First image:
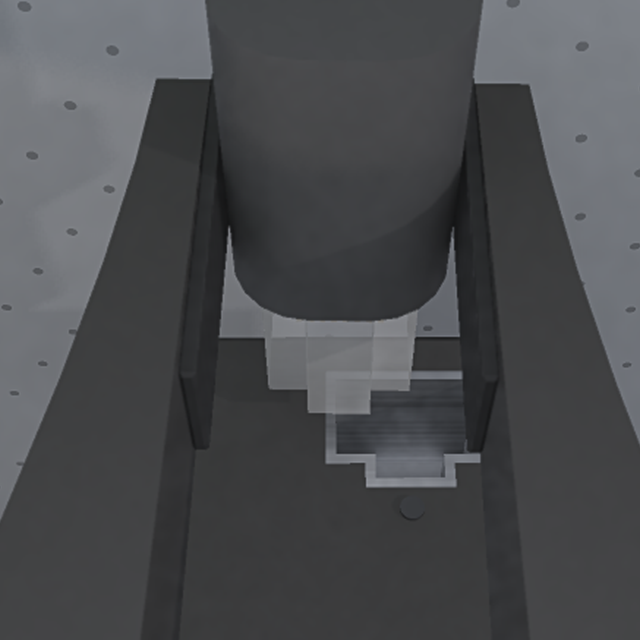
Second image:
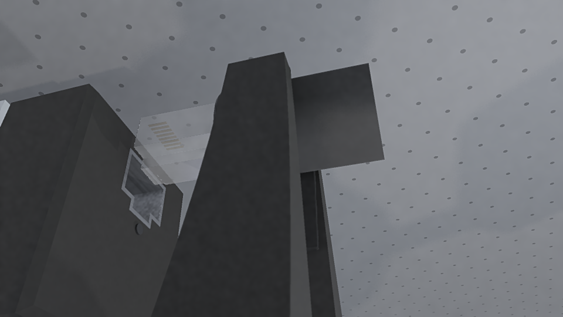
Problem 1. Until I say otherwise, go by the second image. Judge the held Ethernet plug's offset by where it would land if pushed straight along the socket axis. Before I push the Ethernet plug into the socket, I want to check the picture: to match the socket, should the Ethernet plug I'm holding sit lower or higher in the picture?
lower
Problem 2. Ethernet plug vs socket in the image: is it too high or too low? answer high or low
high
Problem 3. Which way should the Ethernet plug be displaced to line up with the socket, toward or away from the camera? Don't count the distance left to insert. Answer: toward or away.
away
